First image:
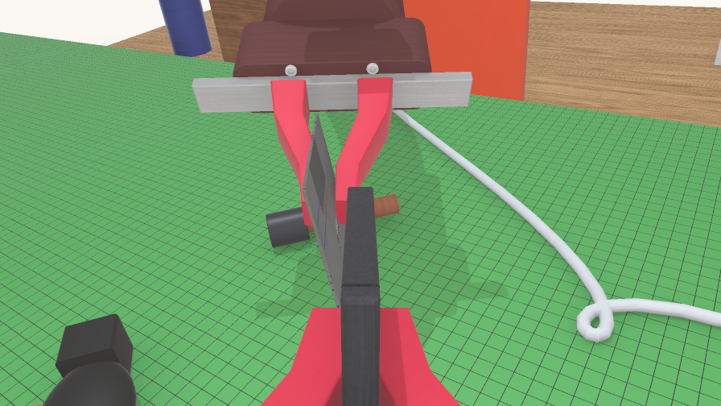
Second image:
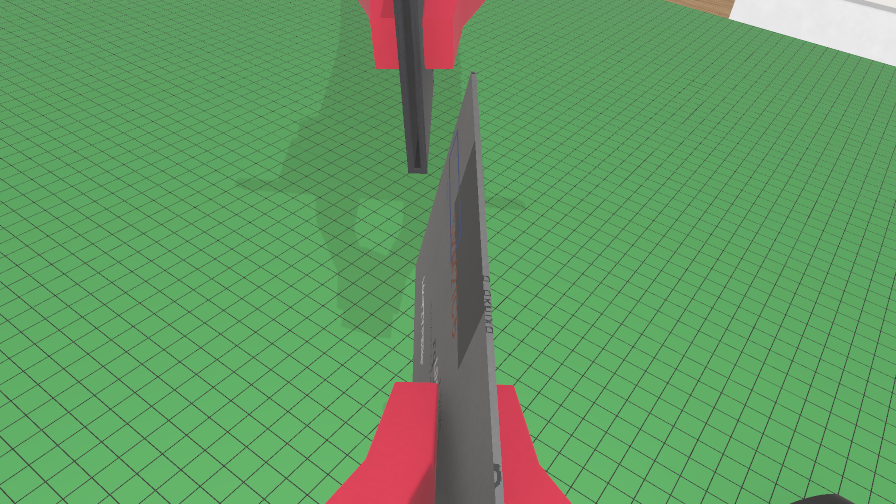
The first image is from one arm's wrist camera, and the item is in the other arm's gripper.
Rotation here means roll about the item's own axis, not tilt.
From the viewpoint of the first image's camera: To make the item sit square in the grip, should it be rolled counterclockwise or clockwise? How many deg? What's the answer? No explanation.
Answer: 12° clockwise
